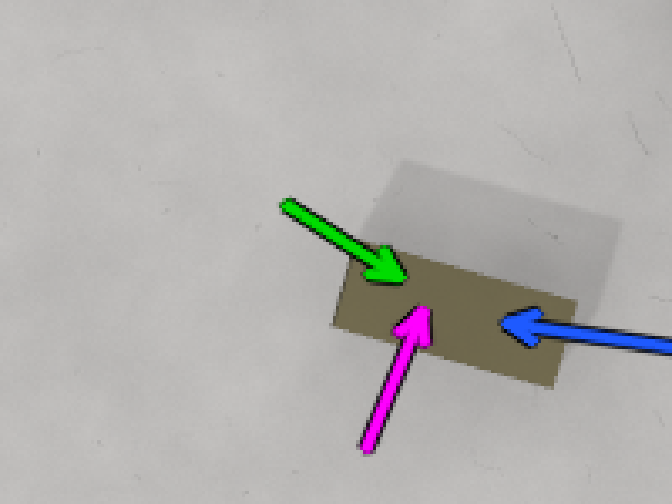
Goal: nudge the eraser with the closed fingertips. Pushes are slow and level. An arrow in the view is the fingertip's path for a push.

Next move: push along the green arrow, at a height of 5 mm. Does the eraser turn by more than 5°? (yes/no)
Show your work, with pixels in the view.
The push goes from (287, 205) to (399, 277).
In the view, it goes mostly right.
The center of mass is at (453, 314).
The push's line passes through the center of mass.
Pushing right, through the center of mass, slides it with almost no turn.
Answer: no
